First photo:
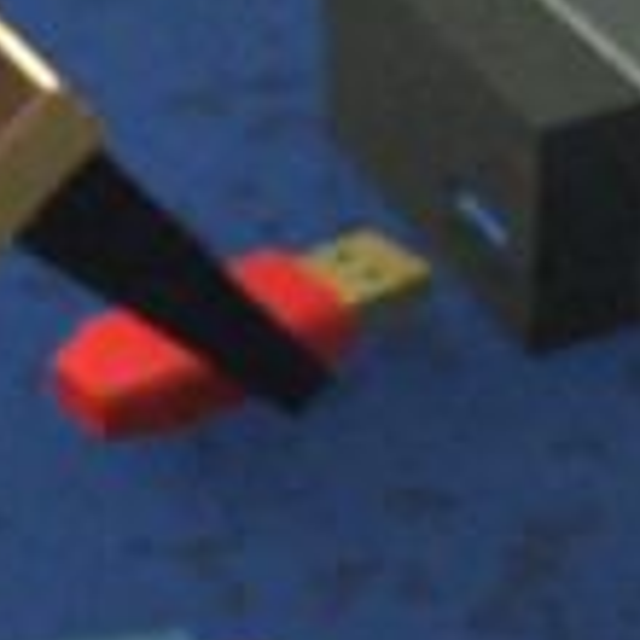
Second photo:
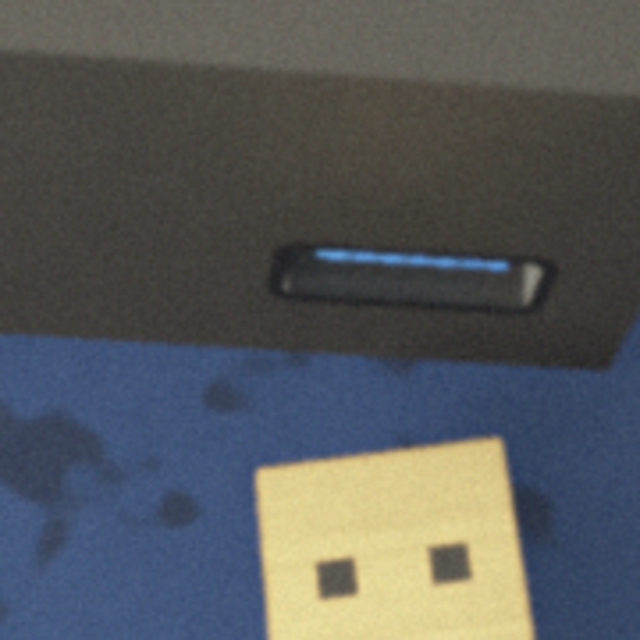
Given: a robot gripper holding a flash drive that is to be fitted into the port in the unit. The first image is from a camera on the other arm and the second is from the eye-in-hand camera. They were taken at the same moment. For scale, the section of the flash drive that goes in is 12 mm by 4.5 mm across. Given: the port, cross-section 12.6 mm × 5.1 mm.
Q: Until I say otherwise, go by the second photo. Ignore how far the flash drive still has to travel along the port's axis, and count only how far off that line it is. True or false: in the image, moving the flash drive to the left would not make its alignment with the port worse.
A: False
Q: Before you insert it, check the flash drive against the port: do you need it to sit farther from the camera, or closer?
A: Closer
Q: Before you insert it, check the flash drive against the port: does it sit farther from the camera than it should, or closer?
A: Farther
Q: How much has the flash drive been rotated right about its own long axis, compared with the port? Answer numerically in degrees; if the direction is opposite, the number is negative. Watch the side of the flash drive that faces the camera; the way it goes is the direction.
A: -8
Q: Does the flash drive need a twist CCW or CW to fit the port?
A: It needs an 8° twist CW.
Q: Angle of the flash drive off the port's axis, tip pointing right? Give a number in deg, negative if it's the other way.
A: -8
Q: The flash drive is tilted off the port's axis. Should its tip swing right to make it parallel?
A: Yes
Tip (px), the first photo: (402, 265)
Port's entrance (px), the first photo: (476, 227)
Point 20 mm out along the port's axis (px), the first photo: (310, 276)
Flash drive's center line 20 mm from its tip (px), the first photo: (246, 330)
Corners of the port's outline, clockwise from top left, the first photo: (449, 179), (505, 237), (504, 276), (448, 217)
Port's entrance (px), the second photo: (411, 279)
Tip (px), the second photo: (379, 465)
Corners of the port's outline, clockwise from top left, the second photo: (291, 248), (543, 265), (526, 307), (283, 292)
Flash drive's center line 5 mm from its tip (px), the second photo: (392, 570)
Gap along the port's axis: 8 mm
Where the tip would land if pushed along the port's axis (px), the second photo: (381, 303)
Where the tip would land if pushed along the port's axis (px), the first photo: (470, 245)
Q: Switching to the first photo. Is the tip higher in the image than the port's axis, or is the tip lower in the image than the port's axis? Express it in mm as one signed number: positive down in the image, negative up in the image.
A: 2
